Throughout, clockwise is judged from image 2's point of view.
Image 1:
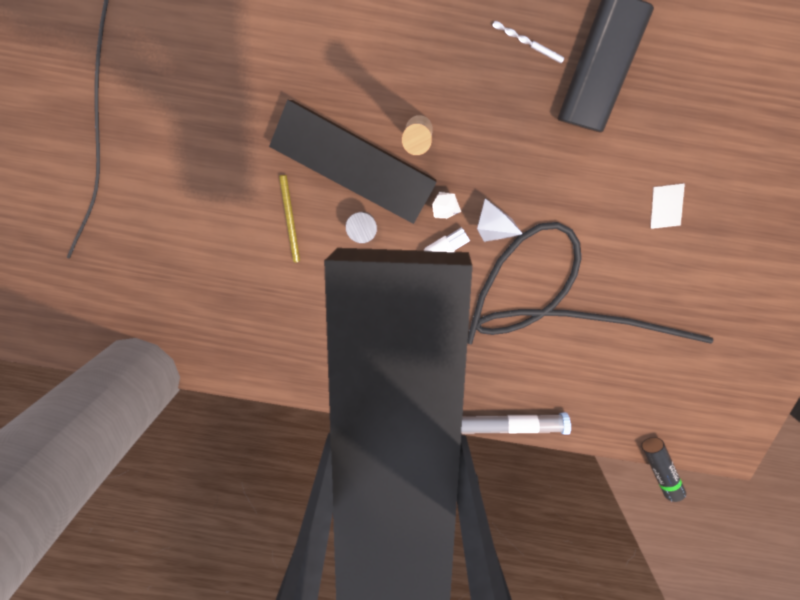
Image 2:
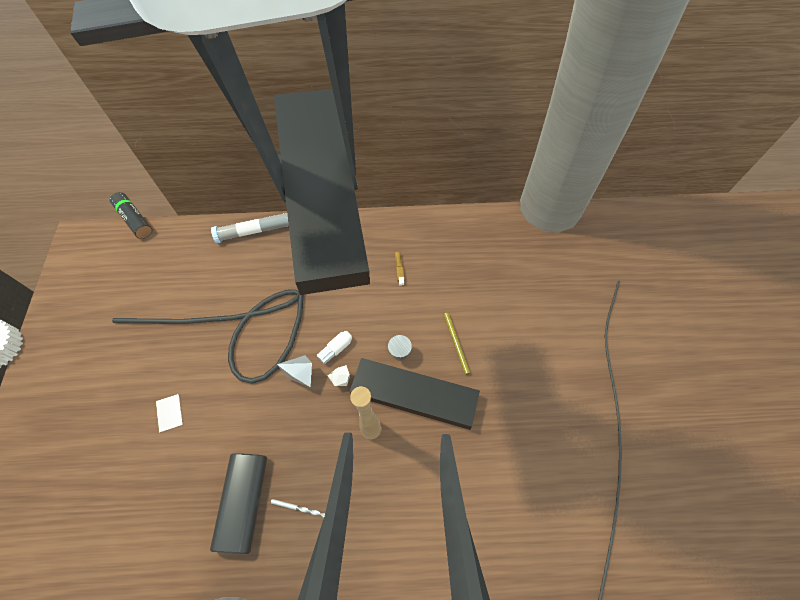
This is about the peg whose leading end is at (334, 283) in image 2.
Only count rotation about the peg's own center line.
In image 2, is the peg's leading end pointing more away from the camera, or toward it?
Toward
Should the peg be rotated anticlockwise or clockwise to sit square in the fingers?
Anticlockwise
